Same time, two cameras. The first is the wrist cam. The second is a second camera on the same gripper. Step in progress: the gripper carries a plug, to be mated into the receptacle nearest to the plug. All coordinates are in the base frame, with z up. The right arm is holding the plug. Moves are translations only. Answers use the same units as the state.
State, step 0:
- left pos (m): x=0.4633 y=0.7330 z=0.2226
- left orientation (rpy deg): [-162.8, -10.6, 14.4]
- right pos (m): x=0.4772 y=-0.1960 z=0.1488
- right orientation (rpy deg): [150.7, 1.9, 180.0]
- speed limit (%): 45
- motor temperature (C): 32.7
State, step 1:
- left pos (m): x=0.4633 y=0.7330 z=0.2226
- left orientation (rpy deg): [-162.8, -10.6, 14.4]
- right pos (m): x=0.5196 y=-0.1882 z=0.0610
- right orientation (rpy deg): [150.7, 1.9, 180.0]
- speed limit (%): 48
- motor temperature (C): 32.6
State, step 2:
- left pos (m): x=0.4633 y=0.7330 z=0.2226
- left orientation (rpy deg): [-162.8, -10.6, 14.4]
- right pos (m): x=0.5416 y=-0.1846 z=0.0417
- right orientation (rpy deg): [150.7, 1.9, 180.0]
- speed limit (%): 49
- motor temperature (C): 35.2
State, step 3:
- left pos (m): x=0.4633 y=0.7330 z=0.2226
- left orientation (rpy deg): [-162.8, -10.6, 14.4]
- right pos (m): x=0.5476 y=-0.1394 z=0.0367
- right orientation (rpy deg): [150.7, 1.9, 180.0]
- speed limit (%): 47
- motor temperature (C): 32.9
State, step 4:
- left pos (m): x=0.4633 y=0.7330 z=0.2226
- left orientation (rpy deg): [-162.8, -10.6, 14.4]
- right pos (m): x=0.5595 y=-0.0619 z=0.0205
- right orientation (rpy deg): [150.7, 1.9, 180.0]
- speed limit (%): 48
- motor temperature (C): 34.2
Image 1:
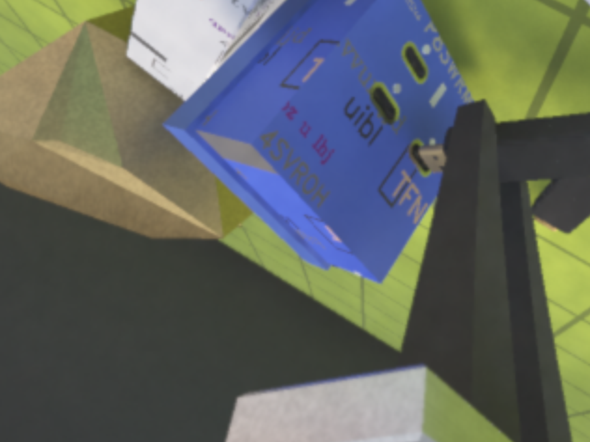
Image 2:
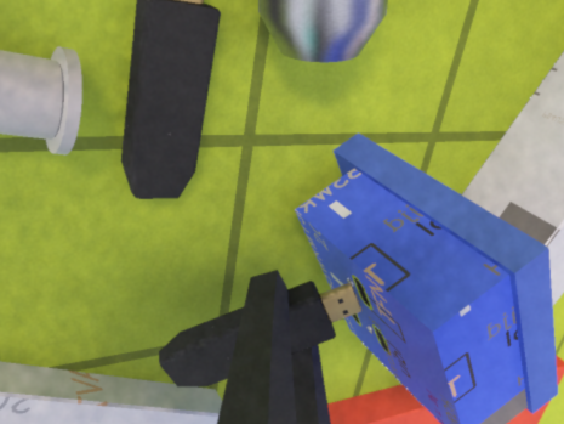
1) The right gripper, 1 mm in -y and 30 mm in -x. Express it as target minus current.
x=-0.0300 y=-0.0010 z=0.0000
